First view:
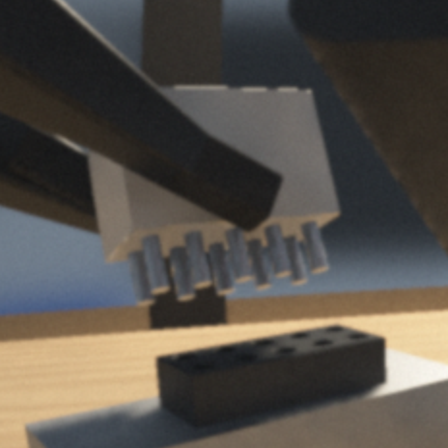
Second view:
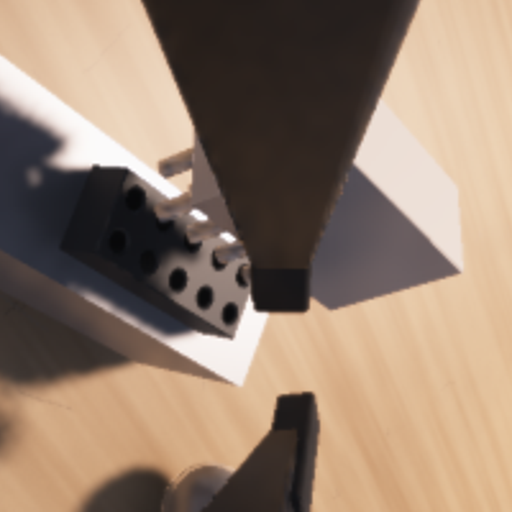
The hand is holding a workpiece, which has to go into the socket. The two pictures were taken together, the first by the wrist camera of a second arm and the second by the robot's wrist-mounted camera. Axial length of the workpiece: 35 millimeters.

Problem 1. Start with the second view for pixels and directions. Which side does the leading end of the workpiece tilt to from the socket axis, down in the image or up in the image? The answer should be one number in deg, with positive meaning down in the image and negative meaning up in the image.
22
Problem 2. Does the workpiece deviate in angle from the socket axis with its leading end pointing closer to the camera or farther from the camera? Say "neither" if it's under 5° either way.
Closer
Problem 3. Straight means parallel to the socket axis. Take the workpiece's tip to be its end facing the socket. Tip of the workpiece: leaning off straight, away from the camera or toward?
Toward
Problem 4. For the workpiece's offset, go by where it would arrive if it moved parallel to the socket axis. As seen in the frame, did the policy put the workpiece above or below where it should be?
Above
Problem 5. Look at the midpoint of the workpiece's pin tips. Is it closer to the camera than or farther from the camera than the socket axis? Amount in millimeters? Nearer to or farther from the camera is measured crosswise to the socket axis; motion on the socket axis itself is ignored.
Closer, 3.7 mm
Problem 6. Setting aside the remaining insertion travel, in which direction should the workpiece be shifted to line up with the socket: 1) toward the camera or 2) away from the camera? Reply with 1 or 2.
2
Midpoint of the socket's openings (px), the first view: (272, 345)
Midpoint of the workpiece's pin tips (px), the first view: (234, 285)
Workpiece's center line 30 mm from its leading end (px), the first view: (203, 133)
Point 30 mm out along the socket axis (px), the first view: (266, 179)
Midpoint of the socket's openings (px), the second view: (185, 260)
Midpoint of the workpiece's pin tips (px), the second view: (220, 234)
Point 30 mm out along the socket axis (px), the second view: (316, 277)
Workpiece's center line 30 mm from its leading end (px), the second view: (375, 180)
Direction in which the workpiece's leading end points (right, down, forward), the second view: [-0.84, 0.20, 0.50]
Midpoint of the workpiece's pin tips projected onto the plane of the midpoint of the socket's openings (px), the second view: (174, 229)
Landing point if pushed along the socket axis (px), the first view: (238, 347)
